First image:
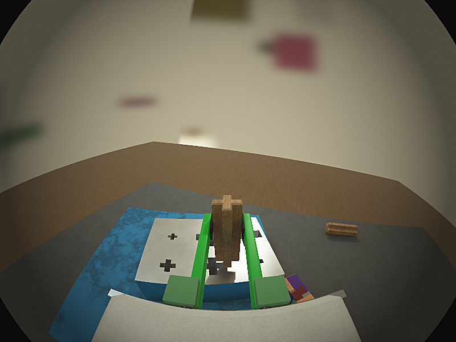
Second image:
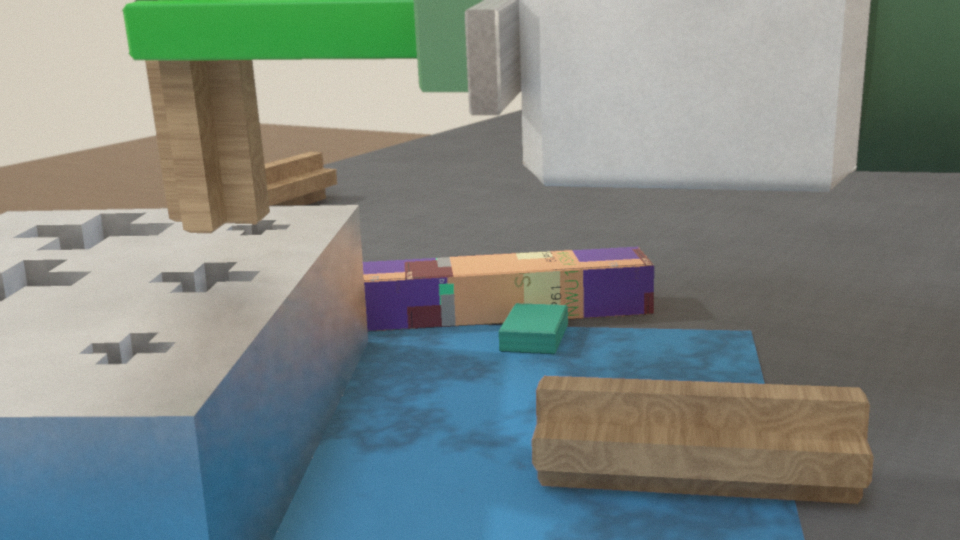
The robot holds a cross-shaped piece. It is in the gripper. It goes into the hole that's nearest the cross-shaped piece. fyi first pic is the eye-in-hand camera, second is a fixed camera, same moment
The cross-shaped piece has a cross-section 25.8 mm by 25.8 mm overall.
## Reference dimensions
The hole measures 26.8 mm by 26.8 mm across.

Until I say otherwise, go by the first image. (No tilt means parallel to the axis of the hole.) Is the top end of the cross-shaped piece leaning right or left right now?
Left

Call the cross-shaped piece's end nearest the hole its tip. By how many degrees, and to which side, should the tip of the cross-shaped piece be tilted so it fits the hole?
3.8° to the left

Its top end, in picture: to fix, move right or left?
right

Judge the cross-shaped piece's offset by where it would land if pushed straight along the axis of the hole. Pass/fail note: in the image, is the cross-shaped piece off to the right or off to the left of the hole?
Off to the right

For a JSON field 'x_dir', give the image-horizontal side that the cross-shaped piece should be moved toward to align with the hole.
left

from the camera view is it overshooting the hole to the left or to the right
to the right

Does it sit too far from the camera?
Yes.

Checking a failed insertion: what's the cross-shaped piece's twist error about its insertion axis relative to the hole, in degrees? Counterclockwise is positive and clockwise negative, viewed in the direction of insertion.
-8.7°
